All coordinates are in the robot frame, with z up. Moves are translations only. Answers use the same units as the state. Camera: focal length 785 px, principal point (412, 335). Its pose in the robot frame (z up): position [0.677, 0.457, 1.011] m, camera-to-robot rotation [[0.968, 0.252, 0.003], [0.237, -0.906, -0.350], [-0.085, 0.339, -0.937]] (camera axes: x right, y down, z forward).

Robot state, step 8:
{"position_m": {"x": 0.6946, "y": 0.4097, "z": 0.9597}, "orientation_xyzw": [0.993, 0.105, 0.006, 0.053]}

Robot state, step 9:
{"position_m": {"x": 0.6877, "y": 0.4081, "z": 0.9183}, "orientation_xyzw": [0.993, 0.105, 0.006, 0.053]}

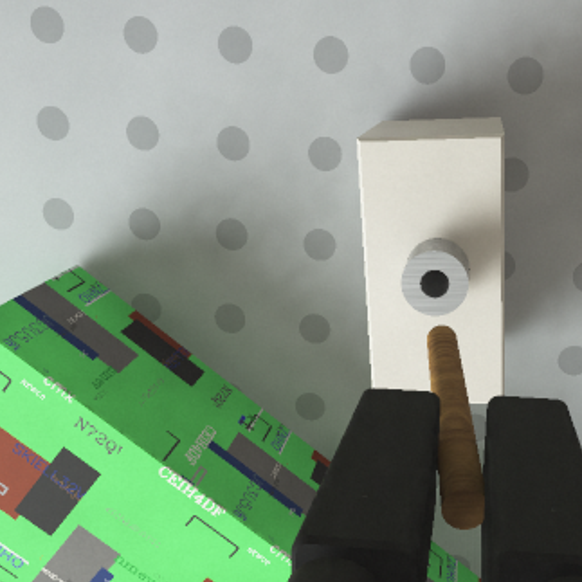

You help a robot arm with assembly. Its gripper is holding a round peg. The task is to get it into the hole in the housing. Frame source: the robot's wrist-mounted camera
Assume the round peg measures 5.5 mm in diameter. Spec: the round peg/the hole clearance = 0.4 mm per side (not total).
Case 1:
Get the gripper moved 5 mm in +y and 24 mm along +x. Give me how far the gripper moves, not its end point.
{"x": 0.0240, "y": 0.0050, "z": 0.0000}
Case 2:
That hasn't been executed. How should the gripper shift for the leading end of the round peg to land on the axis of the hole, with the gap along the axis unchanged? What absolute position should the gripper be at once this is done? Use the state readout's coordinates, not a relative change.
{"x": 0.6843, "y": 0.4101, "z": 0.9183}
